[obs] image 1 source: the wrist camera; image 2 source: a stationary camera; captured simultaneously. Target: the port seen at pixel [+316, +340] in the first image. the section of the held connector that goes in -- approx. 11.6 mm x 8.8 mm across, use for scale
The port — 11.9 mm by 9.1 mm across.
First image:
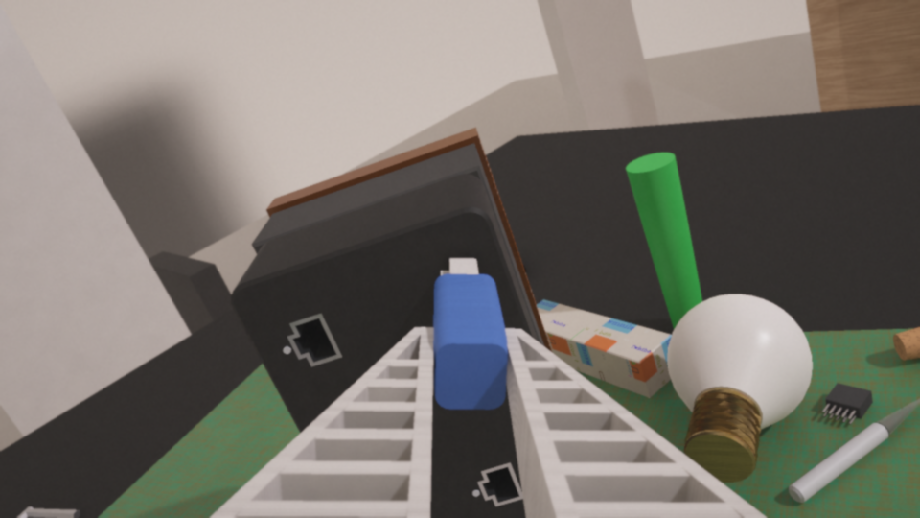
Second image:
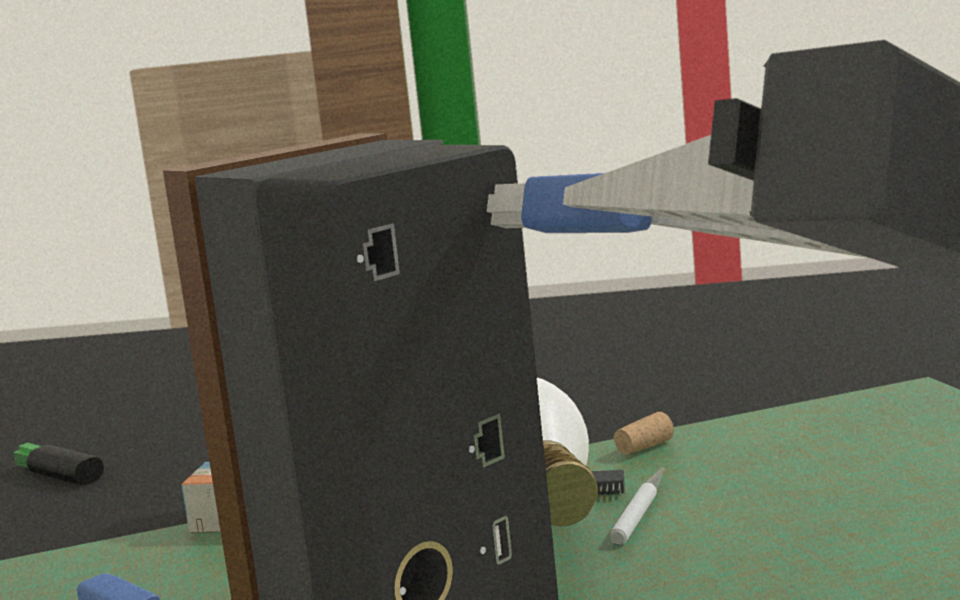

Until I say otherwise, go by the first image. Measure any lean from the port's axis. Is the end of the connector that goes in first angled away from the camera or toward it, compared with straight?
away

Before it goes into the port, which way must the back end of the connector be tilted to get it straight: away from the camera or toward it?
The back end must be tilted 4° away from the camera.

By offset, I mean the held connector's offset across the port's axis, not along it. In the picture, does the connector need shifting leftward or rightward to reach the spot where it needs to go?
It needs shifting leftward.

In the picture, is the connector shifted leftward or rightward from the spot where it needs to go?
It's shifted rightward.

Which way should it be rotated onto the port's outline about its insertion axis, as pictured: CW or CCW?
CCW

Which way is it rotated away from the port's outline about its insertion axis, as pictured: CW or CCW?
CW

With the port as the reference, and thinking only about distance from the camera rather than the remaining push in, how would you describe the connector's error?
Closer to the camera than the target

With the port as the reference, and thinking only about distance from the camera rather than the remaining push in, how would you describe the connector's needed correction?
Further from the camera
